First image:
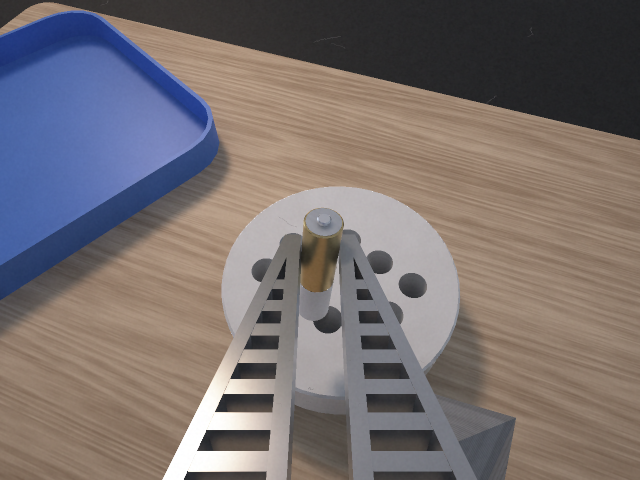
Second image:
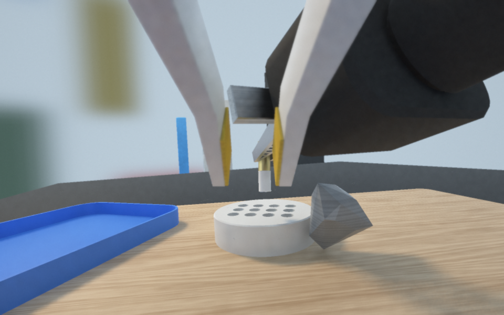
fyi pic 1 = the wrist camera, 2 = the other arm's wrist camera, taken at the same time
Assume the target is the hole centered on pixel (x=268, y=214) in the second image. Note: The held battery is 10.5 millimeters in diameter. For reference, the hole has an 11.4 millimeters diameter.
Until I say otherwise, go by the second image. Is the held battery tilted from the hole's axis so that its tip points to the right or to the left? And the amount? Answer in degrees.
left, 1°

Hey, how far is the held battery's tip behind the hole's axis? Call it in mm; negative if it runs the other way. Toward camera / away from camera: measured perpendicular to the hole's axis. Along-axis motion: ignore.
-7

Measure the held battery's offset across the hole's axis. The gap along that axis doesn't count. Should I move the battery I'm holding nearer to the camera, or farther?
I should move it farther.

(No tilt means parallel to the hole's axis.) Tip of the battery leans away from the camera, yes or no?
No

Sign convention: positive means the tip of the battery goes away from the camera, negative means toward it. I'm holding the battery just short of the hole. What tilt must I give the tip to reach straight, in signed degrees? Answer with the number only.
7
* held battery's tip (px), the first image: (312, 307)
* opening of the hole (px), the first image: (327, 319)
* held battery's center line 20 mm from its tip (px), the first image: (317, 273)
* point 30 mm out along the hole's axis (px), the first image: (329, 283)
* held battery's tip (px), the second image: (264, 191)
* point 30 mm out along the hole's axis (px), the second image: (267, 181)
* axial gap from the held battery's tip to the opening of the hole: 23 mm
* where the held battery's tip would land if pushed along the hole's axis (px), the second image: (266, 217)
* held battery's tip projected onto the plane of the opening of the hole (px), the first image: (313, 332)

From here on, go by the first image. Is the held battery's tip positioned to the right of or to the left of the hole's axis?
left
